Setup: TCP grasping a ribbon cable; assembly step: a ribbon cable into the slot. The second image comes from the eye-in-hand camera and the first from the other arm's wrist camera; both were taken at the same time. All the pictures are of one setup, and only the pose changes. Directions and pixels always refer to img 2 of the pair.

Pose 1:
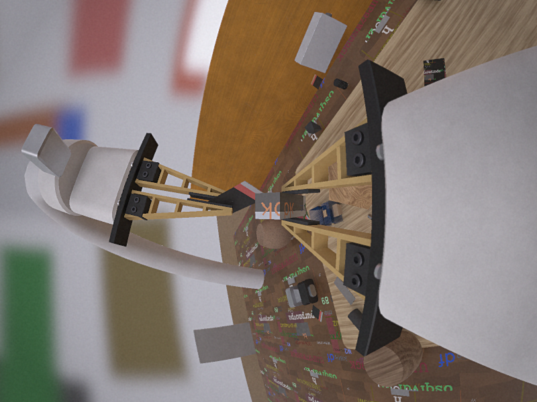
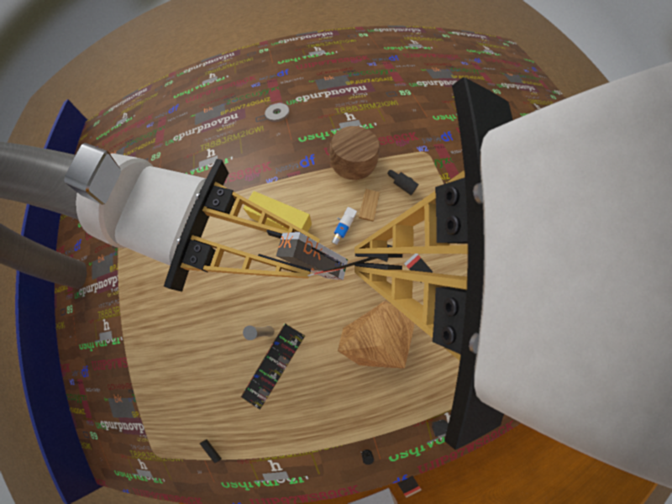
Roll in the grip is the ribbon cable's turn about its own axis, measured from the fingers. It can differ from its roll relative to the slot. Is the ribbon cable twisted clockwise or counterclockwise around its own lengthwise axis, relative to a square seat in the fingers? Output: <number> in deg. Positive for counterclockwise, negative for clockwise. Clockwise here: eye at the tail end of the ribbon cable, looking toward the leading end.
2
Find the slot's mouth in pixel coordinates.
(326, 255)

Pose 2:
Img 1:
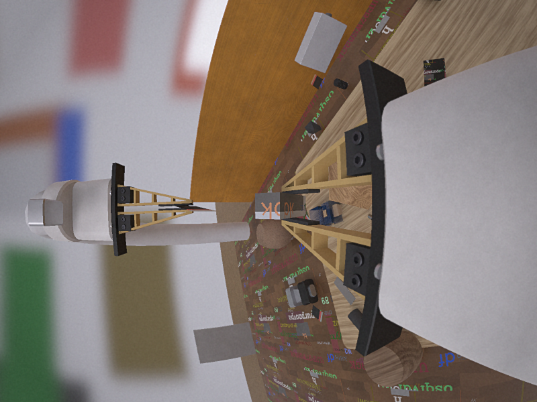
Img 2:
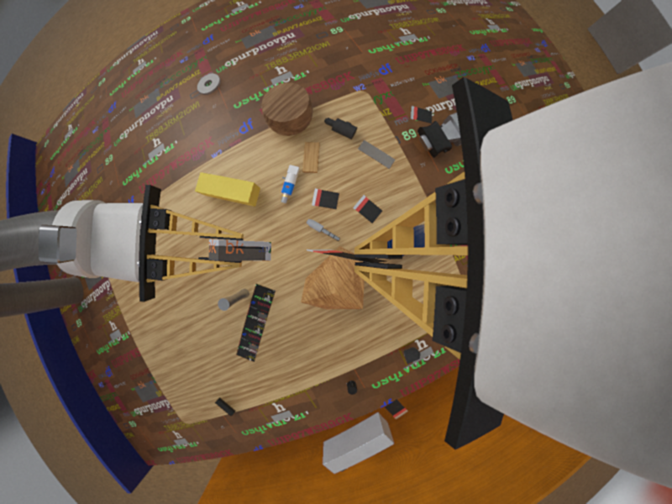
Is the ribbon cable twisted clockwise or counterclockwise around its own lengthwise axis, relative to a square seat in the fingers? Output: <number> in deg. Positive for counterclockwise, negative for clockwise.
1
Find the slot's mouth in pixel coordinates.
(248, 247)

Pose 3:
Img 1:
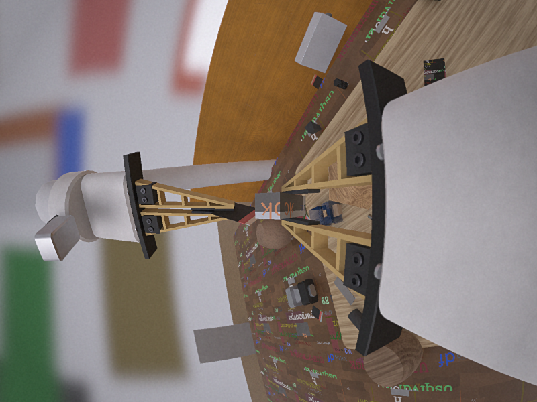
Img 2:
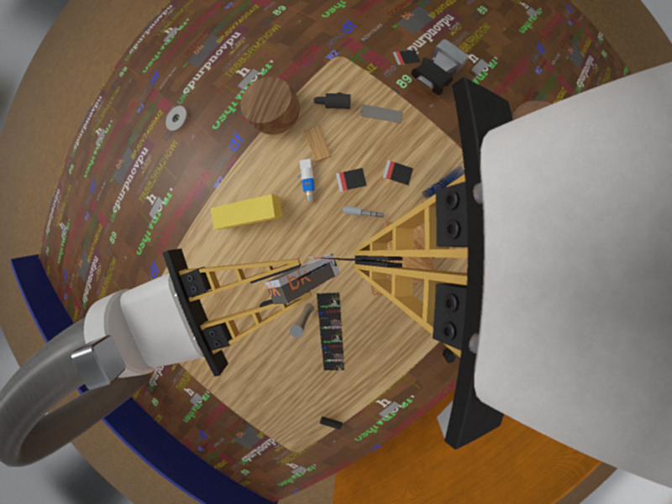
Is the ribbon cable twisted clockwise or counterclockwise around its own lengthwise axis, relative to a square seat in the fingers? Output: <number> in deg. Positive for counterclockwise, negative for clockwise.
-4
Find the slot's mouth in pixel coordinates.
(312, 271)
